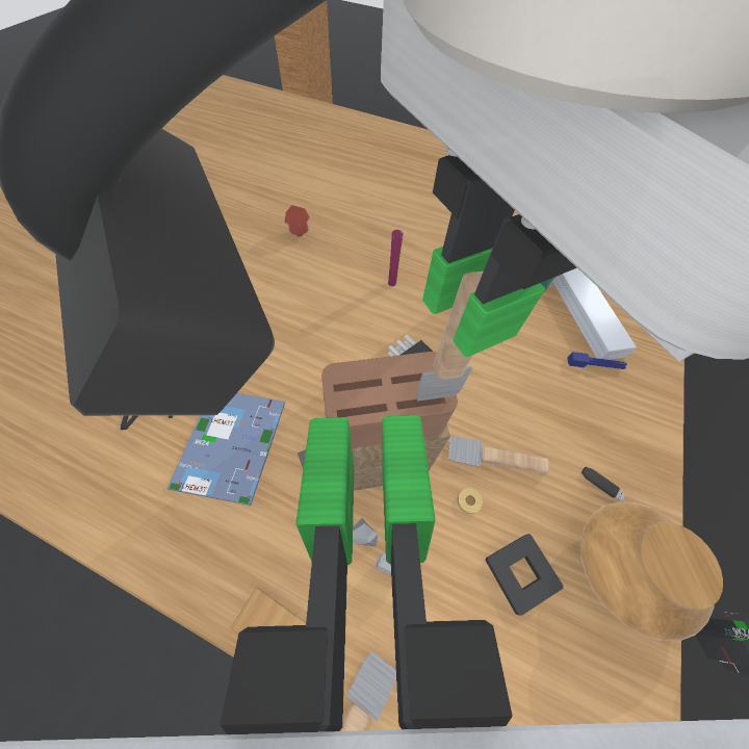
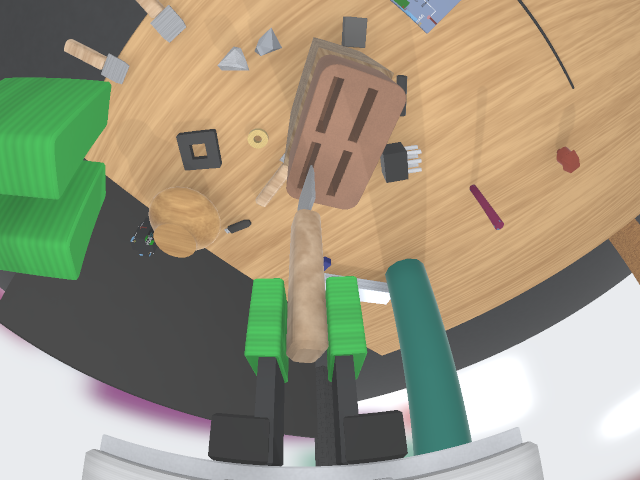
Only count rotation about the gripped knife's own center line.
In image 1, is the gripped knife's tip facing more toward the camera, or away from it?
away
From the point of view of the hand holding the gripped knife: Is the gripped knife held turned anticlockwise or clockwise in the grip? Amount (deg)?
clockwise, 18°
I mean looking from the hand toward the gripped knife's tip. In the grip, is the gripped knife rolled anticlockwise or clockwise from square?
clockwise
